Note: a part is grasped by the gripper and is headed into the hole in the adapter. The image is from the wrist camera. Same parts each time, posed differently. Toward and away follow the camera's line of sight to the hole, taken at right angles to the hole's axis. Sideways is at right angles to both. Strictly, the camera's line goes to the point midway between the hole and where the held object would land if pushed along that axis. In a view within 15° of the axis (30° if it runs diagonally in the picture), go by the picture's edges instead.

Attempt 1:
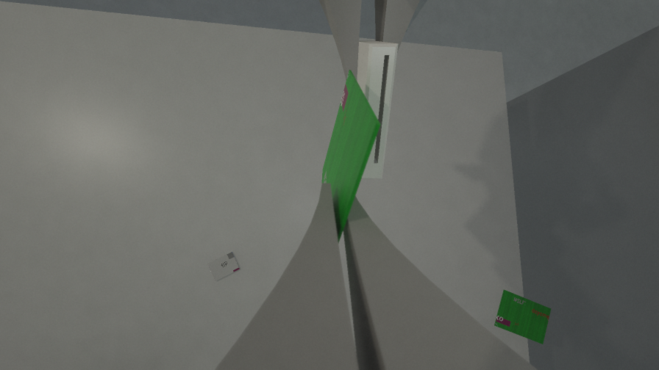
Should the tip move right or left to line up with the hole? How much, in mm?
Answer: 22.7 mm right
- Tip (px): (335, 124)
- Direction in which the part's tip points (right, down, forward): [0.00, -0.49, 0.87]

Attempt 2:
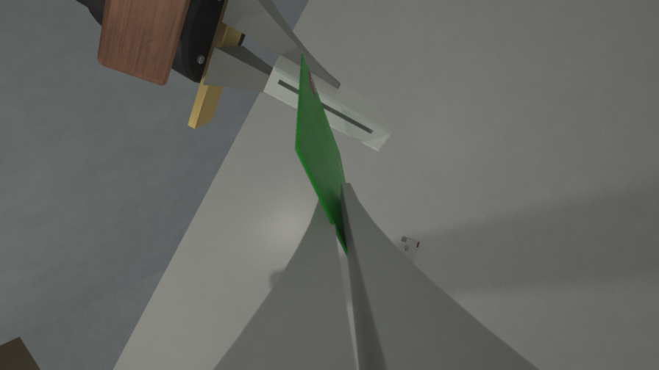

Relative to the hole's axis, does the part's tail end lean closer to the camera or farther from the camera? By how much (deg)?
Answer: 2° farther

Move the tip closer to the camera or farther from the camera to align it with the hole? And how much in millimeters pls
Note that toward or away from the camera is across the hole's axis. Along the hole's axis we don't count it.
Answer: 1.6 mm farther

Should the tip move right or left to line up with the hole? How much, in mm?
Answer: 2.9 mm right
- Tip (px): (322, 108)
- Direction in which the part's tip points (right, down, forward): [-0.07, -0.60, 0.80]

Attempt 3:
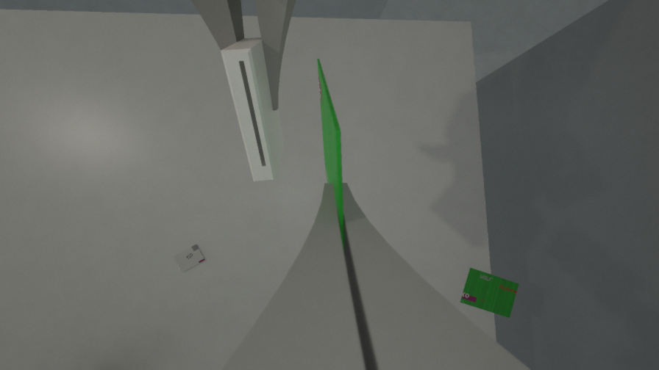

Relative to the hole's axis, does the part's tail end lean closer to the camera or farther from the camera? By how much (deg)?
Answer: 1° closer

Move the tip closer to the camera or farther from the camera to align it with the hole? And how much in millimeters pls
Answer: 11.3 mm farther

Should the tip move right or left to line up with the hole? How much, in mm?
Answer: 33.1 mm left
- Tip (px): (322, 116)
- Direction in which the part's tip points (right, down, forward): [-0.08, -0.55, 0.83]

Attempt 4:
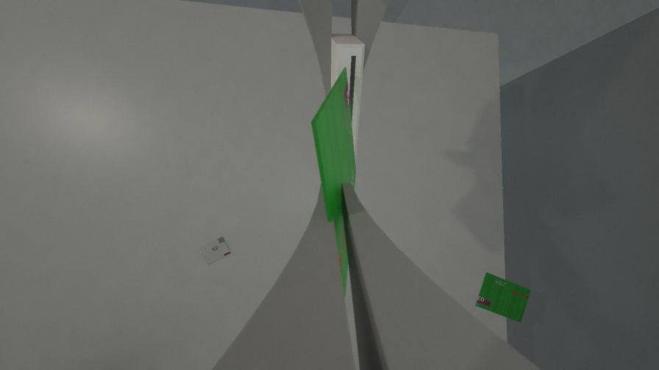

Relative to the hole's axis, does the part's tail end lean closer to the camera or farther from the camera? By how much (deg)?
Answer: 7° closer

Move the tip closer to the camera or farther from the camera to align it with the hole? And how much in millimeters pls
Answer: 3.2 mm closer

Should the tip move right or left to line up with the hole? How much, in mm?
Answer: 1.3 mm right
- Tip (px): (350, 123)
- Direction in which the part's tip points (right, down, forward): [0.12, -0.50, 0.86]

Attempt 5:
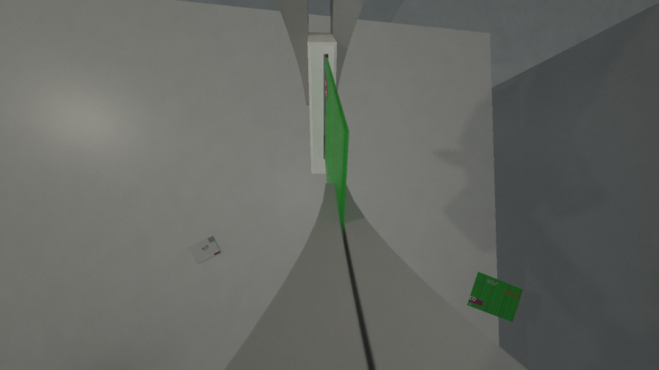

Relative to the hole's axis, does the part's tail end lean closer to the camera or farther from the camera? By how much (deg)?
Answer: 0°

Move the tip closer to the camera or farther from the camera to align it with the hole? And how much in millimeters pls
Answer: 0.0 mm

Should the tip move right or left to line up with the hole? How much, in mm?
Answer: 0.0 mm
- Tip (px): (326, 115)
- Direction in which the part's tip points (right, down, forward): [-0.05, -0.56, 0.83]

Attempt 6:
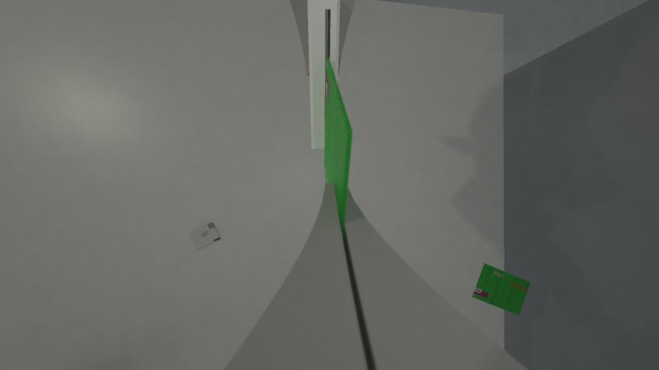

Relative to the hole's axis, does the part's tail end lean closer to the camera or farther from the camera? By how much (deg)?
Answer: 1° closer

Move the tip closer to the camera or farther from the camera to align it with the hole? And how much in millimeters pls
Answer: 17.3 mm closer

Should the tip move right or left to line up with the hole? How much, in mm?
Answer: 2.1 mm right
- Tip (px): (326, 115)
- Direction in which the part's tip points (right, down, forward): [-0.05, -0.56, 0.83]

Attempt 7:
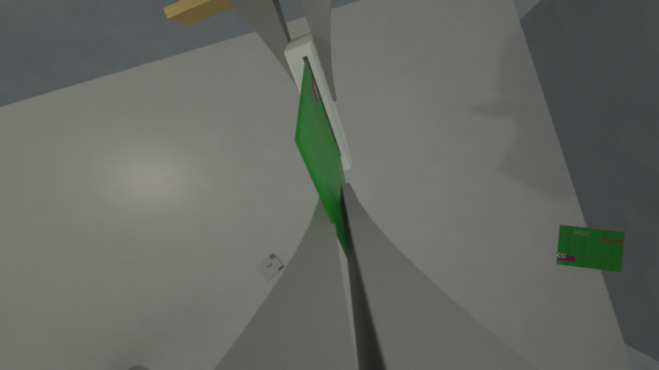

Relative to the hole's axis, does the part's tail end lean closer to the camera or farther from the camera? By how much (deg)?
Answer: 0°

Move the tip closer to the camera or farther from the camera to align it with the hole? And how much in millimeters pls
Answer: 0.6 mm closer

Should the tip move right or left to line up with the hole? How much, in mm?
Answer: 0.2 mm left
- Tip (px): (324, 115)
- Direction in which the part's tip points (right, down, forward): [-0.05, -0.56, 0.83]

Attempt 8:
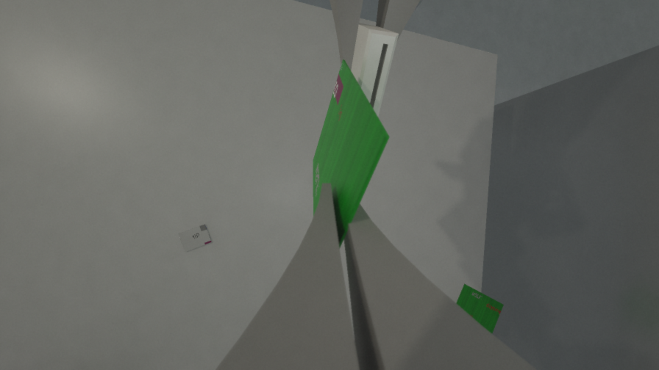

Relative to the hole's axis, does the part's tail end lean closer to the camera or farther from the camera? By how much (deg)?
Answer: 0°

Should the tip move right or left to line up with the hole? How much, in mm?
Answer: 22.6 mm right
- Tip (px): (327, 115)
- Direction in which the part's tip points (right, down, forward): [-0.05, -0.56, 0.83]
